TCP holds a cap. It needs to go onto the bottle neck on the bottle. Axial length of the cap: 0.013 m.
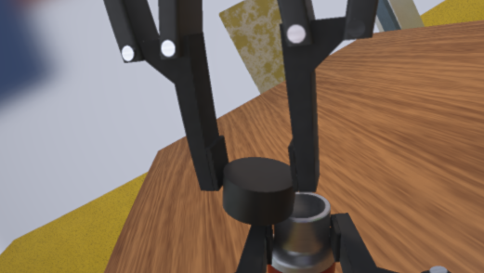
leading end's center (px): [257, 205]
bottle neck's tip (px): [301, 205]
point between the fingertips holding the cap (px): [260, 183]
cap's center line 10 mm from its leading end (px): [260, 179]
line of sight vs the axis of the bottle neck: 58°
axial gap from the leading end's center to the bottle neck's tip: 3.6 mm
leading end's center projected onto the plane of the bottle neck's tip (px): [258, 214]
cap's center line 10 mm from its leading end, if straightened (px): [256, 179]
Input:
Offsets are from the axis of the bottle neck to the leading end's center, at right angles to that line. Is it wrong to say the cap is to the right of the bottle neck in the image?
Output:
Yes
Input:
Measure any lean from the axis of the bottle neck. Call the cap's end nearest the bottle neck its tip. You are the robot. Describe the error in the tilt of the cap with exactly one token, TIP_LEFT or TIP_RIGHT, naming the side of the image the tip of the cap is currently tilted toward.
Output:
TIP_LEFT
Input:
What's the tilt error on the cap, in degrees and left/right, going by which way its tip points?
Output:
7° left
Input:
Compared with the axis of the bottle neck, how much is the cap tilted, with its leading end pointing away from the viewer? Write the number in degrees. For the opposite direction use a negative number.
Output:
1
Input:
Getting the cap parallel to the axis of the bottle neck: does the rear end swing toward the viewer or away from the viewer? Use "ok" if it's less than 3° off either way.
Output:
ok
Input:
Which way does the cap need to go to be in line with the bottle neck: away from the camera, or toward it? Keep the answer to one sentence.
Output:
It needs to go away from the camera.
